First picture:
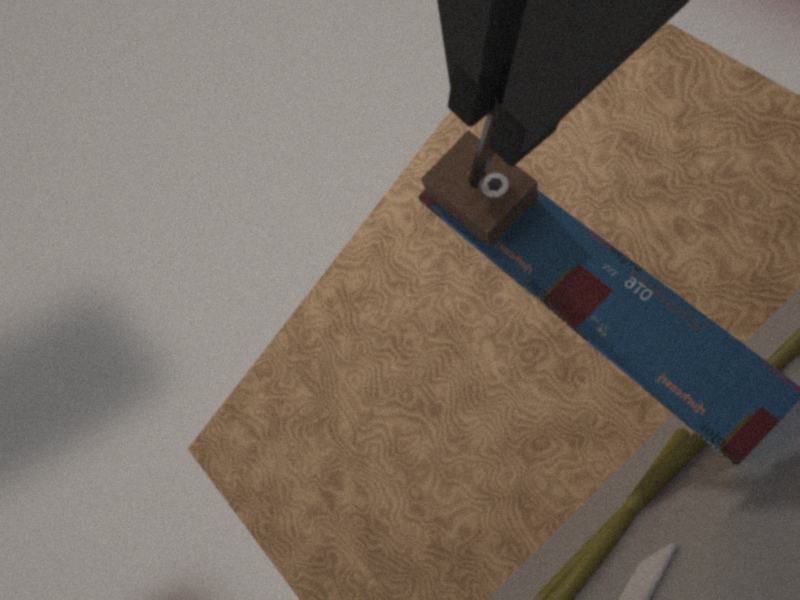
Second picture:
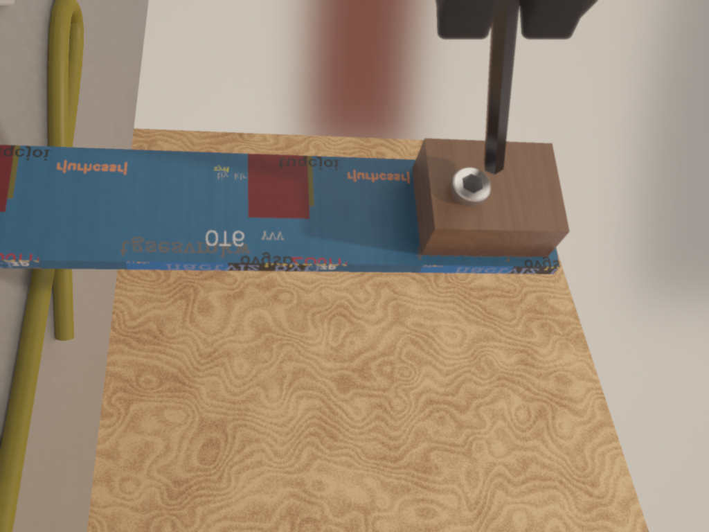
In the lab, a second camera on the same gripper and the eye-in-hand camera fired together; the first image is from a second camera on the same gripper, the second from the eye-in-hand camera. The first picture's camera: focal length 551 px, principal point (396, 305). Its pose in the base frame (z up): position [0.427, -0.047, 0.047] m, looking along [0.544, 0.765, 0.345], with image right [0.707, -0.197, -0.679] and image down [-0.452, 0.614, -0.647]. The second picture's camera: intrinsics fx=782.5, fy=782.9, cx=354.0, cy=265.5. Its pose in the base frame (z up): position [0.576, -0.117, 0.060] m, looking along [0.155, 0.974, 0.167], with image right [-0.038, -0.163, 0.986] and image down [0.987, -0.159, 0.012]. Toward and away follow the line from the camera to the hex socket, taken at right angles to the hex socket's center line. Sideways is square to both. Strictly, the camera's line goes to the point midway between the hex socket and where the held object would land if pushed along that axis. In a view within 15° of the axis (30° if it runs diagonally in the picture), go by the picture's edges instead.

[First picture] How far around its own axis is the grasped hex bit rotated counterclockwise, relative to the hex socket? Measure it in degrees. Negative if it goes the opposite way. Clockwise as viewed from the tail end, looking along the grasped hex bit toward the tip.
-3

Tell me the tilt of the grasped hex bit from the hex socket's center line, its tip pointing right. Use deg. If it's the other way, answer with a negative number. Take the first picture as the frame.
-9

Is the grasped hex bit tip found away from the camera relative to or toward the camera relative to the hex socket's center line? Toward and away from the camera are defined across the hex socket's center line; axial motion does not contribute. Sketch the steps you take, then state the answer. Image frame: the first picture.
The first picture: tip at (475, 181), hex socket at (494, 184)
The second picture: tip at (493, 166), hex socket at (472, 183)
Let g be the gap along the axis, d the offset away from the first picture's camera, and s the offset to the right in the first picture
s ≈ -6.9 mm
In the first picture it looks 2.2 mm out along the axis: 0.46 g + 0.89 d + 0.03 s = 2.2
In the second picture it looks 6.3 mm out along the axis: 0.59 g - 0.08 d - 0.81 s = 6.3
Solving: g = 1.5 mm, d = 1.9 mm
=> Away

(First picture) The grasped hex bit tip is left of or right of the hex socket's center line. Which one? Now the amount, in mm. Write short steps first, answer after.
Tip at (475, 181), hex socket at (494, 184)
Gap along the axis ≈ 1.6 mm
Pushed straight in, it lands at (475, 183)
Its miss has a component of 18.8 px left
Scale that way ≈ 2.74 px/mm
Offset = 18.8 / 2.74 = 6.9 mm
=> Left, 6.9 mm

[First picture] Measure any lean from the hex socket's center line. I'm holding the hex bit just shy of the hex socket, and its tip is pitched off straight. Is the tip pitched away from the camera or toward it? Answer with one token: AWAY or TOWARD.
AWAY
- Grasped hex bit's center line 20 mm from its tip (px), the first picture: (481, 164)
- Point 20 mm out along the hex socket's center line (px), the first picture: (490, 157)
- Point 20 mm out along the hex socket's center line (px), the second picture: (497, 138)
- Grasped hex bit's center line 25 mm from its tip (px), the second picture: (498, 107)
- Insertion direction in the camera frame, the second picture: [-0.16, 0.42, 0.89]
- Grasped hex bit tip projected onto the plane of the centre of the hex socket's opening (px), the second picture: (491, 169)
